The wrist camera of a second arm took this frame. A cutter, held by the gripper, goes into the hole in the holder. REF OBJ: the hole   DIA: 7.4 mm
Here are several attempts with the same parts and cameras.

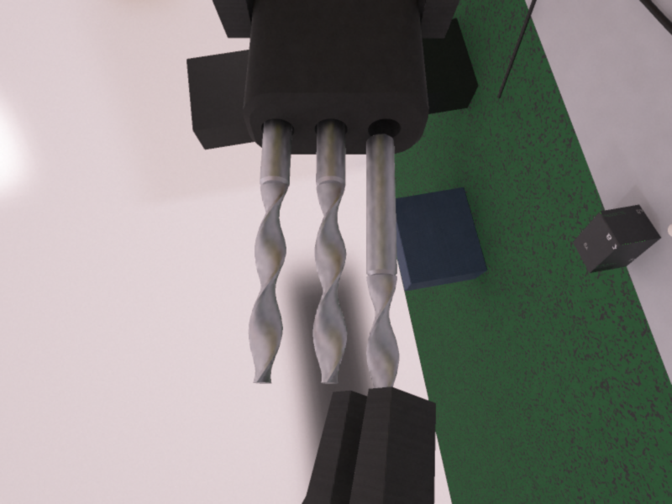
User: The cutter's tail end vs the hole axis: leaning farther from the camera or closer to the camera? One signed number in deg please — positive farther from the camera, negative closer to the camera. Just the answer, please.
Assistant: 2
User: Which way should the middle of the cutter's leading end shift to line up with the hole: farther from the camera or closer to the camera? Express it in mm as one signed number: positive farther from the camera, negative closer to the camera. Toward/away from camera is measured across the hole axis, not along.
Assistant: -2.9
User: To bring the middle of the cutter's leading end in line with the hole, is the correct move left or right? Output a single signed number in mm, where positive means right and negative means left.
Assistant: 1.1
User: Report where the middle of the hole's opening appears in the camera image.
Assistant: (384, 129)
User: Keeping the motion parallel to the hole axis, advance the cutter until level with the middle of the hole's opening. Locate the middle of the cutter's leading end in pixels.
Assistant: (379, 137)

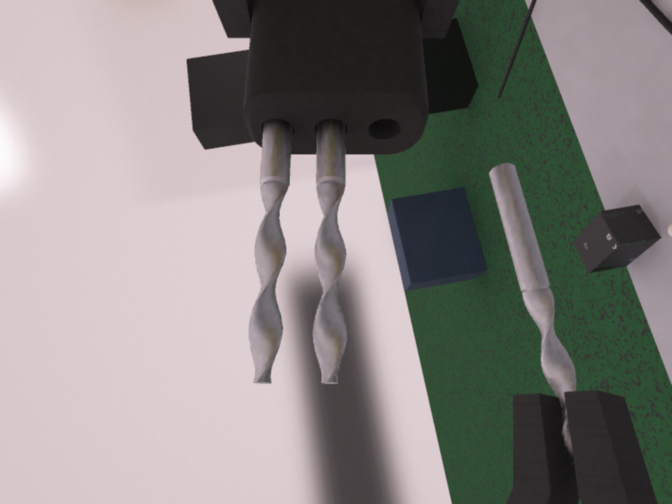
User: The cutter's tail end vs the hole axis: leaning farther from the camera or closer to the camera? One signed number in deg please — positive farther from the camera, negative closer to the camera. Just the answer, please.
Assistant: 5
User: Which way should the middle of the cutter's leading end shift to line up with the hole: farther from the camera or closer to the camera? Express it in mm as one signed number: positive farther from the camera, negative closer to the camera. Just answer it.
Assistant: -24.0
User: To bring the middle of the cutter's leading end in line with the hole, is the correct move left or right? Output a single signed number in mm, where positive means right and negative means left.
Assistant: -25.7
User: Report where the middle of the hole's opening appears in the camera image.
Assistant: (384, 129)
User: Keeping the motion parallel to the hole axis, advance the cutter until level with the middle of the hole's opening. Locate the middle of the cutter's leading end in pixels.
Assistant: (500, 166)

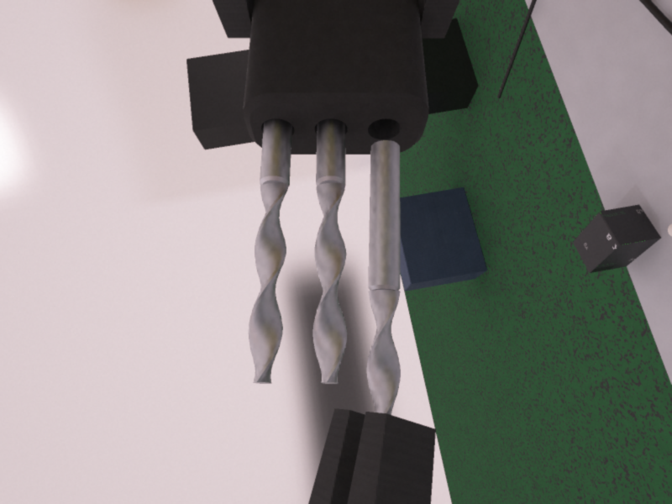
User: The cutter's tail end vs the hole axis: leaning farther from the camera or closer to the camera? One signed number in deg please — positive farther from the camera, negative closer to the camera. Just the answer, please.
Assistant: 4
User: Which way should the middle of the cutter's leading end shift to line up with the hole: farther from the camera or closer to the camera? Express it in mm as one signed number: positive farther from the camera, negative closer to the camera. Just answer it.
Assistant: 0.1
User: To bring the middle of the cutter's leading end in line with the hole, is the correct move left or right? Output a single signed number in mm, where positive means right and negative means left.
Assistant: 0.0
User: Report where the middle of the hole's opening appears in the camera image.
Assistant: (384, 129)
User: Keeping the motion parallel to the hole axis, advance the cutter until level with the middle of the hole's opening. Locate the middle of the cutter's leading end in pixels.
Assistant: (384, 129)

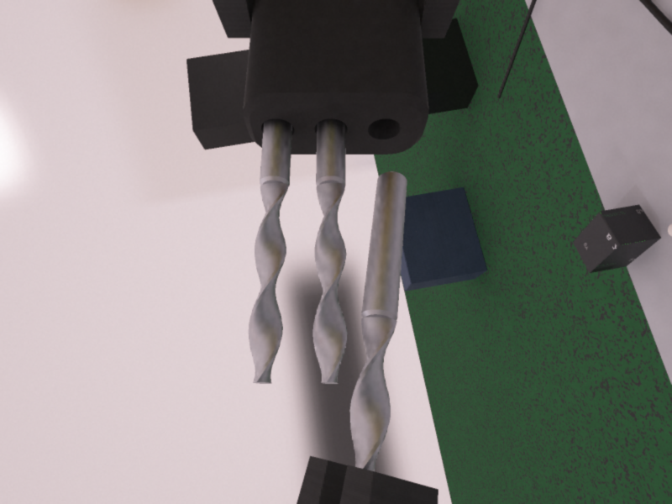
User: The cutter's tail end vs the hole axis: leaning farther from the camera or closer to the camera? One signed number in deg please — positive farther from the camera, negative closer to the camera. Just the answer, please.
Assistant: -11
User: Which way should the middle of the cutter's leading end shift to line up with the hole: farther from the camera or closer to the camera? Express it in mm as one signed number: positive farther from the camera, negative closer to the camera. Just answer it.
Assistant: -1.1
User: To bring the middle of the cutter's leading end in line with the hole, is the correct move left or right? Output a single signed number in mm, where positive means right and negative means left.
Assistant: -1.1
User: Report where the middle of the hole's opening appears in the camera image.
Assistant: (384, 129)
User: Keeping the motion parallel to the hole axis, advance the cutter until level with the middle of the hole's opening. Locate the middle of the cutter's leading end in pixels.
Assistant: (389, 132)

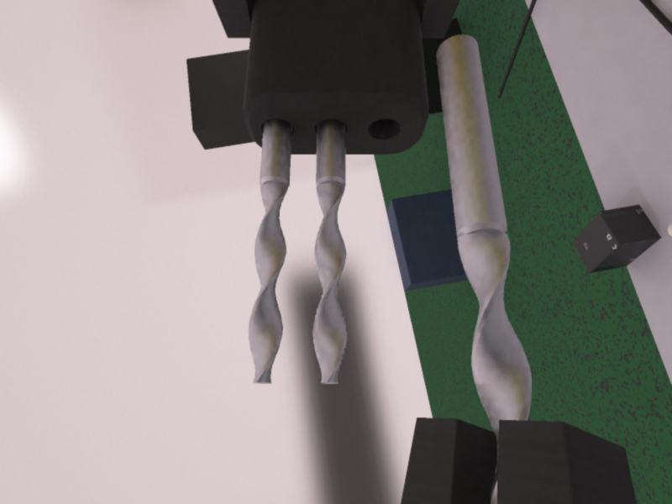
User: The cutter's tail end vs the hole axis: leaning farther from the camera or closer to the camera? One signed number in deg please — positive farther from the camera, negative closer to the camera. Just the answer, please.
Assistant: 0
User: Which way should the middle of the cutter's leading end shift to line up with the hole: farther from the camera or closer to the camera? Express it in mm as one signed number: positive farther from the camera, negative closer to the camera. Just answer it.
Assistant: 23.9
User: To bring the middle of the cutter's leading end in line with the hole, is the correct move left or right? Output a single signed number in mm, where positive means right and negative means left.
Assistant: -14.3
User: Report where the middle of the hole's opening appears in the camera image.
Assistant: (384, 129)
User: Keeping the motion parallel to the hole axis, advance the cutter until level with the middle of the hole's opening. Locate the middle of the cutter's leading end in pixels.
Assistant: (453, 26)

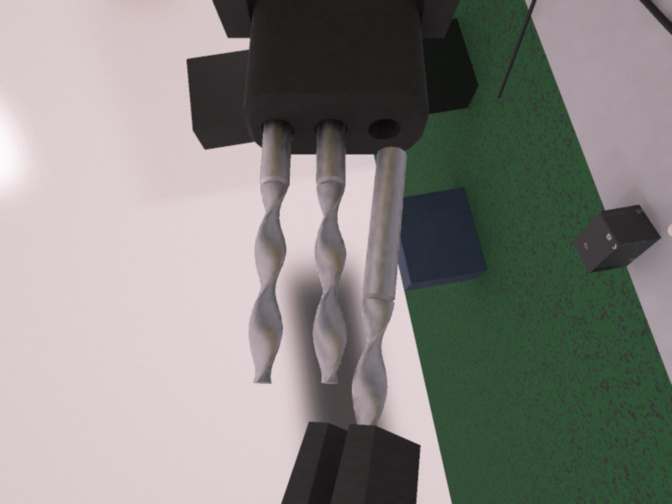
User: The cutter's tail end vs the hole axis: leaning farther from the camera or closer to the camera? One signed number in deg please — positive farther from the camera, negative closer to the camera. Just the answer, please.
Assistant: 2
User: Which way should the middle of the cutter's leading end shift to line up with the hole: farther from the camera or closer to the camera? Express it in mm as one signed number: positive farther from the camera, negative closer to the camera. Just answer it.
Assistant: 1.0
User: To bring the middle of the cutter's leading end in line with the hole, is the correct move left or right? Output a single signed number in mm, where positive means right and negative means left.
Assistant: -1.5
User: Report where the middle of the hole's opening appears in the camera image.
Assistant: (384, 129)
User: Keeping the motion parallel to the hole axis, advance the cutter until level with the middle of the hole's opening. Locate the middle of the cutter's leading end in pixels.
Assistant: (390, 126)

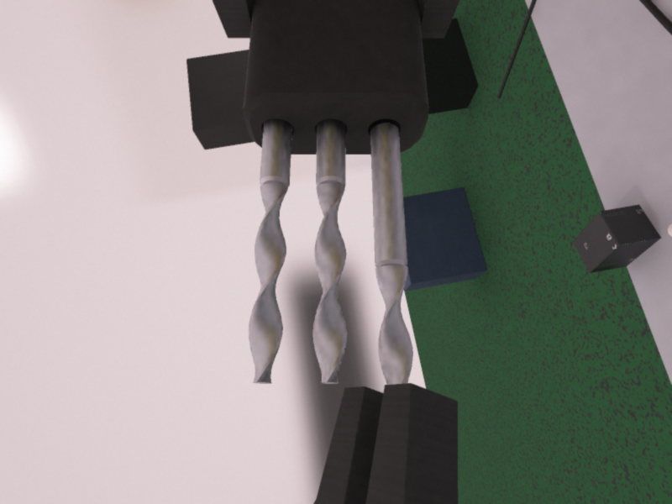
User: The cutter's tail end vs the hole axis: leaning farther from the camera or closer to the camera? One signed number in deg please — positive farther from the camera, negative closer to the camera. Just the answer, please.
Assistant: 0
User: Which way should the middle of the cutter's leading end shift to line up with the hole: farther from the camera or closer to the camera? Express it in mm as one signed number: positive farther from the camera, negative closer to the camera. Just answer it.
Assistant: 0.0
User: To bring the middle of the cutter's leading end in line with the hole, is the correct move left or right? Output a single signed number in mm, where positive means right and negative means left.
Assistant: 0.0
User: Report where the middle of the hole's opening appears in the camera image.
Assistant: (384, 129)
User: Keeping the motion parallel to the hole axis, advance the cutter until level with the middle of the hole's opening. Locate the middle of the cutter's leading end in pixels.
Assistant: (384, 129)

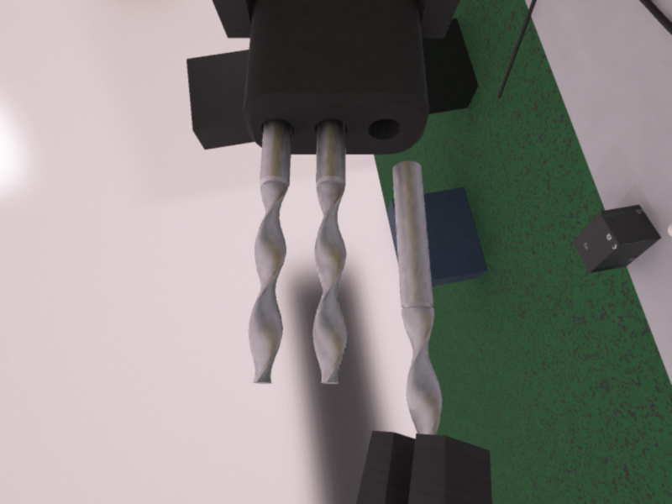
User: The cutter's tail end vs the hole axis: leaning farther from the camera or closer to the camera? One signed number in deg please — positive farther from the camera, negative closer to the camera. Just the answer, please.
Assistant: 0
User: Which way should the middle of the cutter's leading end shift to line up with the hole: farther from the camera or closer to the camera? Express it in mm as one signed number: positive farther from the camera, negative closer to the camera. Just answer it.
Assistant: -3.9
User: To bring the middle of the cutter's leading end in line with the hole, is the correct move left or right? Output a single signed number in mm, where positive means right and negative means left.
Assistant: -4.4
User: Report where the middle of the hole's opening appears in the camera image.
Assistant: (384, 129)
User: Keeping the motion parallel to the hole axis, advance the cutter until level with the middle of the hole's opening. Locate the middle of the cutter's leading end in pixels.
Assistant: (404, 138)
